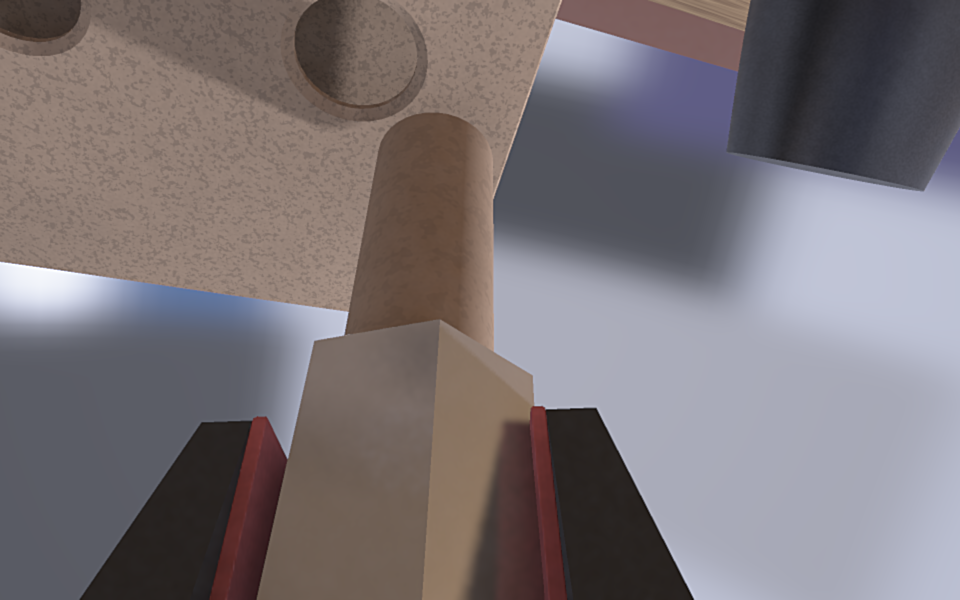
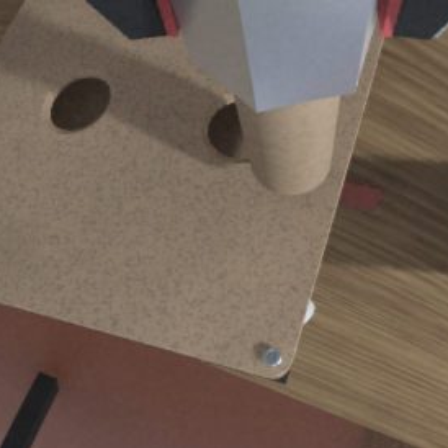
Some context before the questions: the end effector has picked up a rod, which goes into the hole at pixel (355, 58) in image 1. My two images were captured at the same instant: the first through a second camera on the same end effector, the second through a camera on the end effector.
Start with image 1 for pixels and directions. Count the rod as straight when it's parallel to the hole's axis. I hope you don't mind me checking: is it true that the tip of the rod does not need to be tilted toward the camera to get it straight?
Yes
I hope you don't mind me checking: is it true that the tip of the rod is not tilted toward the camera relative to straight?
No
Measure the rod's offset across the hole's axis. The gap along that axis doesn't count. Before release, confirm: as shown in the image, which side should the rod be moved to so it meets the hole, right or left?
Left
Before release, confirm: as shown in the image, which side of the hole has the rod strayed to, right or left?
Right
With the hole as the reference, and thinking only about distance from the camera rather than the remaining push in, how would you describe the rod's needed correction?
Closer to the camera
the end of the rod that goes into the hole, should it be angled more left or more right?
left
